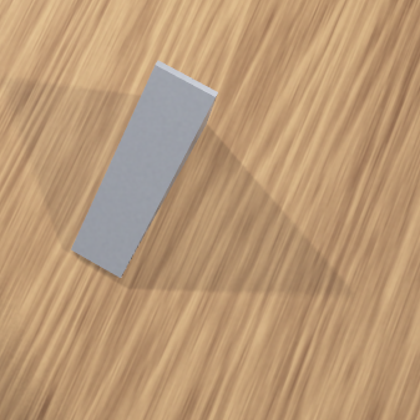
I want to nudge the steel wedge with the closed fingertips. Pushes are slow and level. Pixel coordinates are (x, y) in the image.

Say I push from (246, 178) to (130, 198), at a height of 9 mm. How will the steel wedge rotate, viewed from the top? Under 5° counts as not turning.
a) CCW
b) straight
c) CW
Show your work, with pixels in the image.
In the image, it goes mostly left.
The center of mass is at (152, 157).
The push's line passes below the center of mass.
Pushing left, below the center of mass, turns it clockwise.
Answer: c
